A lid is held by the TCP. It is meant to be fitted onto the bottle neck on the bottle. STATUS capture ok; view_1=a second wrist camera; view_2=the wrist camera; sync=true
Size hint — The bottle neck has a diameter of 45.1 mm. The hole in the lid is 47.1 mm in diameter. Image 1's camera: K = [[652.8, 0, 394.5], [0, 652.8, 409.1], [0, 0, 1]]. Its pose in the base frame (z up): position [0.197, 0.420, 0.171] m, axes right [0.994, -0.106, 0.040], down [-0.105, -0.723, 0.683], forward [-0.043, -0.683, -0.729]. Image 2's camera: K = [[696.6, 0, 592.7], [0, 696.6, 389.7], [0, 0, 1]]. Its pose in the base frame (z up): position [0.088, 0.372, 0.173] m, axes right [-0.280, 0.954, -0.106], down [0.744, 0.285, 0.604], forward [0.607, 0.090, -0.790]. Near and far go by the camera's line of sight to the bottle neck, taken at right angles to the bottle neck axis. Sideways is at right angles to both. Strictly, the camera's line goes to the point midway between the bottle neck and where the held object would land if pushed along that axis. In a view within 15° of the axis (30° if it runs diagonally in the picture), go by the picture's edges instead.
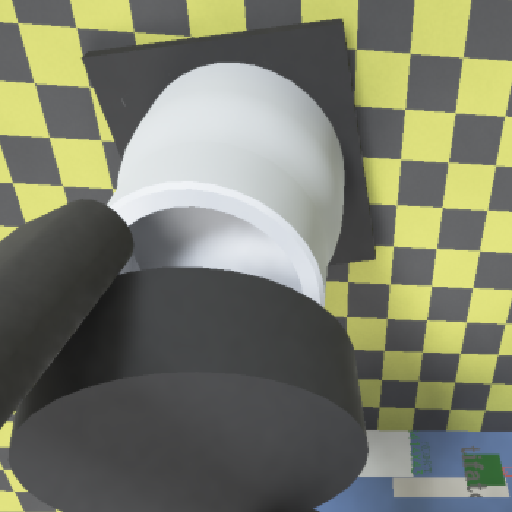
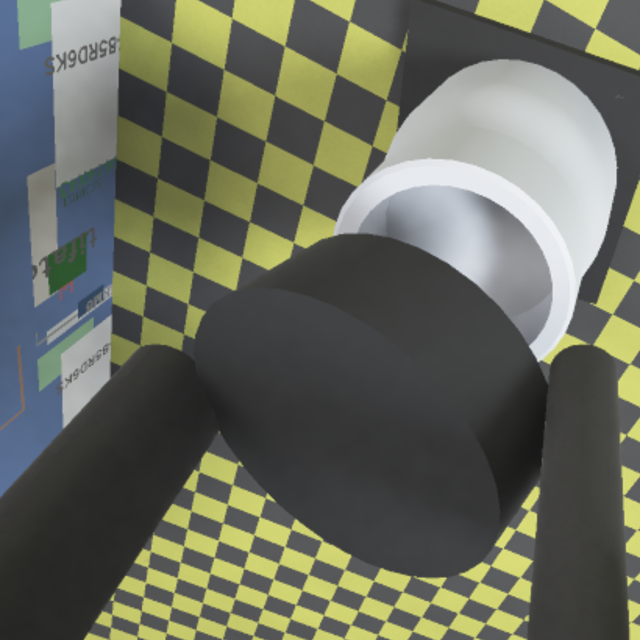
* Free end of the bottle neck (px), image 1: (206, 297)
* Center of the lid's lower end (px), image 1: (202, 375)
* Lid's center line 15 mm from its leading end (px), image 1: (201, 456)
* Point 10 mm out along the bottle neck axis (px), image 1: (197, 328)
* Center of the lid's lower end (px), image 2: (412, 383)
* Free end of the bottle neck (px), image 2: (452, 283)
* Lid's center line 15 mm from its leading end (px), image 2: (351, 441)
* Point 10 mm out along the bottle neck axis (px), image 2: (436, 312)
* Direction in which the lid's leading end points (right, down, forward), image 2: [0.39, -0.56, 0.73]
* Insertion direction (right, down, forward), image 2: [0.11, -0.60, 0.79]
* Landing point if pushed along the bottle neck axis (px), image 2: (454, 302)
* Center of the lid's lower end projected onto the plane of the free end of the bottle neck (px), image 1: (225, 290)
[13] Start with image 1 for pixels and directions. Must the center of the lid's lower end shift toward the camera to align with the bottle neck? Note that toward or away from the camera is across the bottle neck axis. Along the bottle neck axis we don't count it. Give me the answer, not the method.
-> No
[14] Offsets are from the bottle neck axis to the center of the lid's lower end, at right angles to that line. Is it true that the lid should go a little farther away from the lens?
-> Yes
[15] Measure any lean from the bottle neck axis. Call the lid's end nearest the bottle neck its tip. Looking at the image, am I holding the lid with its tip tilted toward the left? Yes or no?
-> Yes
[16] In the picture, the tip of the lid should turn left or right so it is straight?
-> right
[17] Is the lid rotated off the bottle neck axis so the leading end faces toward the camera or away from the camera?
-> Toward
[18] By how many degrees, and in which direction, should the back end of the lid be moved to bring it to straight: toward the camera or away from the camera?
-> 12°, toward the camera
